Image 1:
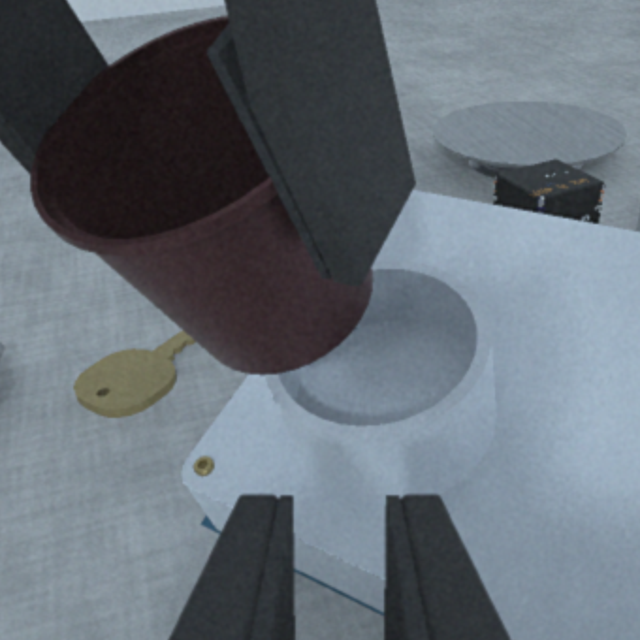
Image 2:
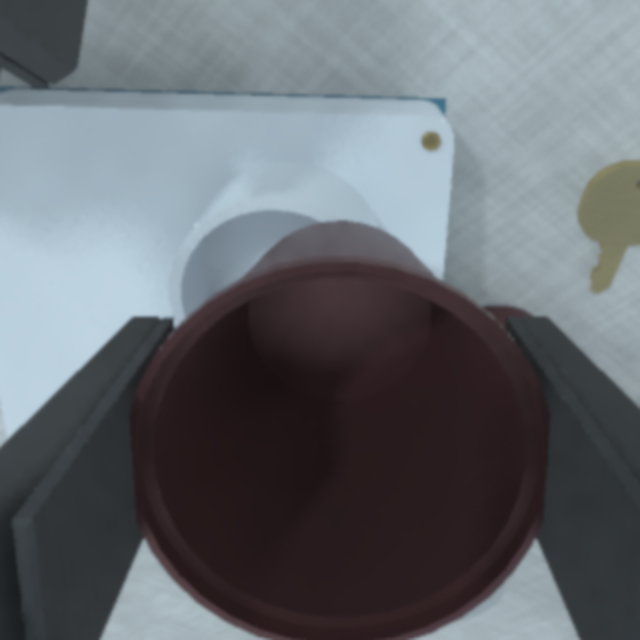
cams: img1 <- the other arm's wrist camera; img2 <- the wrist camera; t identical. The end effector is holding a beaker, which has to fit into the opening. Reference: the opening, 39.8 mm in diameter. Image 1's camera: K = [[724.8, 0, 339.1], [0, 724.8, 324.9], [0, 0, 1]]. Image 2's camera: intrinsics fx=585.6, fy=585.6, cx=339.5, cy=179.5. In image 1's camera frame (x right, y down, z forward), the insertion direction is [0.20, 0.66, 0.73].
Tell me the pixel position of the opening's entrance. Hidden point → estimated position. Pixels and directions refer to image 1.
(374, 340)
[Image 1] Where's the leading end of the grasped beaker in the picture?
(283, 294)
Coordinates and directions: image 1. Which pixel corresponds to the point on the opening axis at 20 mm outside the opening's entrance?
(355, 267)
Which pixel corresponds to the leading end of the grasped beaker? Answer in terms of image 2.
(339, 313)
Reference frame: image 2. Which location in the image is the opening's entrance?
(276, 300)
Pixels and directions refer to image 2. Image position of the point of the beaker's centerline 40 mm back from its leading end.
(339, 456)
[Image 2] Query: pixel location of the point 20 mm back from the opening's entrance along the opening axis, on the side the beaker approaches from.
(261, 358)
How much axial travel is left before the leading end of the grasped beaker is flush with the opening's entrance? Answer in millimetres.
15 mm
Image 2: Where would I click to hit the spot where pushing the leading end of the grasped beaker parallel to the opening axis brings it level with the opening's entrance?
(342, 276)
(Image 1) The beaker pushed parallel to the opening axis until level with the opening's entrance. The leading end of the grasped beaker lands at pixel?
(301, 344)
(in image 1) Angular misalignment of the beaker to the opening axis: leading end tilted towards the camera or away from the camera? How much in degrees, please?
Away, 5 degrees
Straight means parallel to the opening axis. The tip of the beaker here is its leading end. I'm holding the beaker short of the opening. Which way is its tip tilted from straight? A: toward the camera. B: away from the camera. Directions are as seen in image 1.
B
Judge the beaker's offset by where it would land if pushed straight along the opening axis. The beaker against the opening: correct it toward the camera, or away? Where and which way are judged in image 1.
toward the camera
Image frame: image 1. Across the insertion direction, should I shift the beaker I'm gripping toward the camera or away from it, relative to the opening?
I should shift it toward the camera.
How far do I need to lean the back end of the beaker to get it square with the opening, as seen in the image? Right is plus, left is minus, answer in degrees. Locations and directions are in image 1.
7°
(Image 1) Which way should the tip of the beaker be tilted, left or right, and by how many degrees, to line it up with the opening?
Left, 7 degrees
